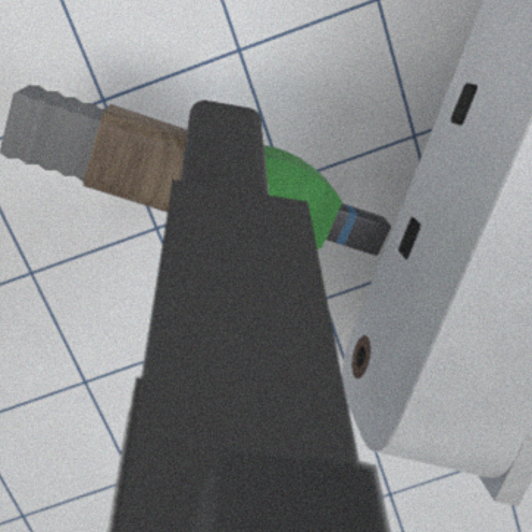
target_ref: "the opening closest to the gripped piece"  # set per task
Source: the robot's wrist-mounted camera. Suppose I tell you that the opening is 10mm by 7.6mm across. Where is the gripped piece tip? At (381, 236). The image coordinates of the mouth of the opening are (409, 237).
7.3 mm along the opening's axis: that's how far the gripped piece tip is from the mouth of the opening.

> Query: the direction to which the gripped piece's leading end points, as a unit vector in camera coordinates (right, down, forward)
[0.94, 0.30, 0.15]

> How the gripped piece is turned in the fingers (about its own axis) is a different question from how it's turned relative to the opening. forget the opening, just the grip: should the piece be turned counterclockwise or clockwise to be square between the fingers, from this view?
clockwise

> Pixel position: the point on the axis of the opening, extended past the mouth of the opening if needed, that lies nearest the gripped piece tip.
(382, 230)

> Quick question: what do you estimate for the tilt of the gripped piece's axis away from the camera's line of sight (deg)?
67°

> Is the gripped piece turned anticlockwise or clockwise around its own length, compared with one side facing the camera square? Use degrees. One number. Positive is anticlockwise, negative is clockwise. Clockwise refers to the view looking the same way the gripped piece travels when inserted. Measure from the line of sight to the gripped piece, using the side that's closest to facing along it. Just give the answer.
-16

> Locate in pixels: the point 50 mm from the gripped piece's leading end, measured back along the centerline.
(189, 174)

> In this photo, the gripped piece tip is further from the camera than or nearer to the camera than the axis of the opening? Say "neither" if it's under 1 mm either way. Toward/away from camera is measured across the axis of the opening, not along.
neither

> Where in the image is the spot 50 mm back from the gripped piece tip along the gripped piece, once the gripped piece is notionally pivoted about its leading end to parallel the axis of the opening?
(187, 182)

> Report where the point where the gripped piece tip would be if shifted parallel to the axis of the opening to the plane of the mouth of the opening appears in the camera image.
(408, 244)
